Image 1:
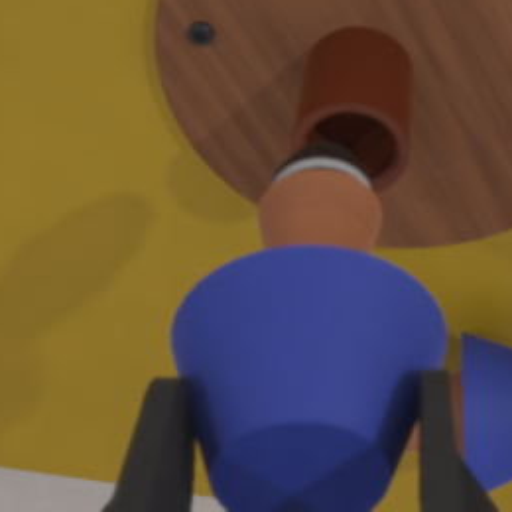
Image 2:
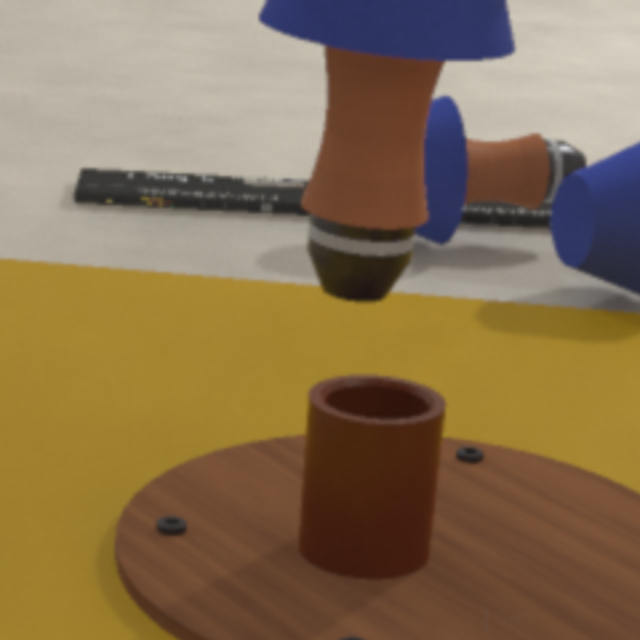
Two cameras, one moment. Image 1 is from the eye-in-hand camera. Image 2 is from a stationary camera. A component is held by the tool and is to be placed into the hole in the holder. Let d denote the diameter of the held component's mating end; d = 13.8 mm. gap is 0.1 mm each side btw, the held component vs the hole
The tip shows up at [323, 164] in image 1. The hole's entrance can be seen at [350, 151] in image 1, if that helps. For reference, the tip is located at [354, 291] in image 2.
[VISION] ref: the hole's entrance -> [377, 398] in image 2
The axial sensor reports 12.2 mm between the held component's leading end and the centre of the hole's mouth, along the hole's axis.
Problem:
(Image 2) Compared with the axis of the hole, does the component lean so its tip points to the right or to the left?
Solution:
Left

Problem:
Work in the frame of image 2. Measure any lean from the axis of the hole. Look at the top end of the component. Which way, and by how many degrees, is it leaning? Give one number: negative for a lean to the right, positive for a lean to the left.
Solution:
-3°

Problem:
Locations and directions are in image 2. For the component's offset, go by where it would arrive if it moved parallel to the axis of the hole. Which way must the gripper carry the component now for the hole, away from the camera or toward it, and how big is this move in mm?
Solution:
Toward the camera, 6 mm.

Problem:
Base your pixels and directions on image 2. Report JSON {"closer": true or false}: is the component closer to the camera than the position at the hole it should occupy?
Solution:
{"closer": false}

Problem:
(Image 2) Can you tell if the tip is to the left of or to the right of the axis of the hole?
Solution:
Left
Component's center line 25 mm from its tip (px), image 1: [314, 295]
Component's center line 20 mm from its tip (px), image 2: [373, 137]
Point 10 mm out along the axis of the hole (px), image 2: [383, 325]
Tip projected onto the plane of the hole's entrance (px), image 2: [347, 379]
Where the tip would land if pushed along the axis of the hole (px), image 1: [331, 114]
